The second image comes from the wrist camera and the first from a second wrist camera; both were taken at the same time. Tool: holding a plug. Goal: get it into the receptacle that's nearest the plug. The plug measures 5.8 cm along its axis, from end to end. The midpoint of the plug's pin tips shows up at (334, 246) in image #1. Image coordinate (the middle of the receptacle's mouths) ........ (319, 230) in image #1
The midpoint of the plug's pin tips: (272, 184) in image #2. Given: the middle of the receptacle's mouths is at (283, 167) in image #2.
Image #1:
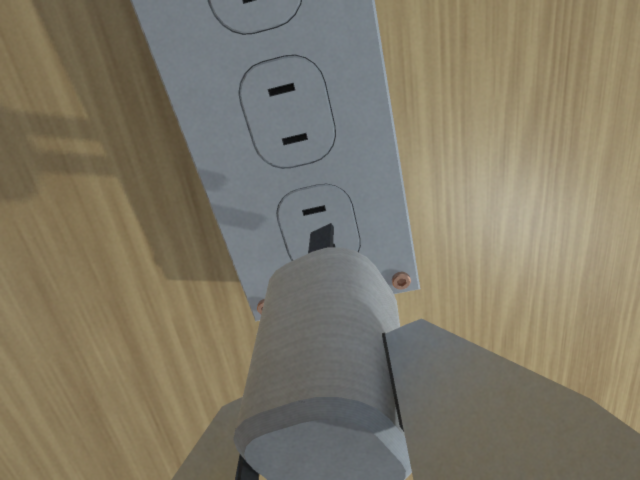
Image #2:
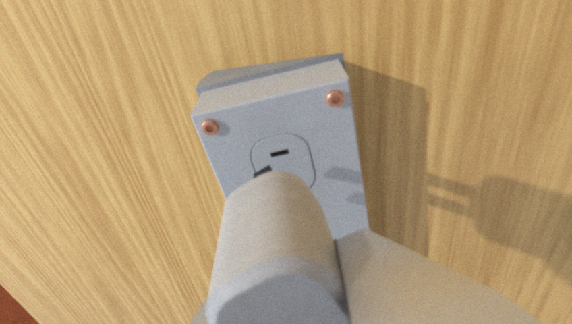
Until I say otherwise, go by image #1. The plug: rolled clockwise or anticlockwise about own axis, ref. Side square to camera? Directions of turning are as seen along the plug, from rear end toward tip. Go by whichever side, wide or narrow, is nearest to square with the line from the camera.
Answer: Anticlockwise
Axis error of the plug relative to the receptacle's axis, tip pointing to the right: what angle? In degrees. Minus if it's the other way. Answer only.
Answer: 3
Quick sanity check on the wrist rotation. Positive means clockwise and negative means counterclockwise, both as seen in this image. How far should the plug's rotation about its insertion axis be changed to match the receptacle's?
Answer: 17°
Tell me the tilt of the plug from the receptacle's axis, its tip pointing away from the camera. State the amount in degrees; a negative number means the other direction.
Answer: -8
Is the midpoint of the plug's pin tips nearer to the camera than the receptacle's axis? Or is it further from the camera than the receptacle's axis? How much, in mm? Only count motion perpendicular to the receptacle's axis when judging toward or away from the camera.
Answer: 0 mm
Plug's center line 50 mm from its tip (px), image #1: (327, 418)
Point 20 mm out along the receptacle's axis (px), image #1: (319, 265)
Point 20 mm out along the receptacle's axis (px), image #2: (284, 201)
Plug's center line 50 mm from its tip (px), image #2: (281, 294)
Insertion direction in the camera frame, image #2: [-0.02, -0.53, 0.85]
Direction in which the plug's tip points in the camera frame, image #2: [-0.08, -0.41, 0.91]
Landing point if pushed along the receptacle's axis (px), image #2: (272, 168)
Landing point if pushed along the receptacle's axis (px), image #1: (333, 229)
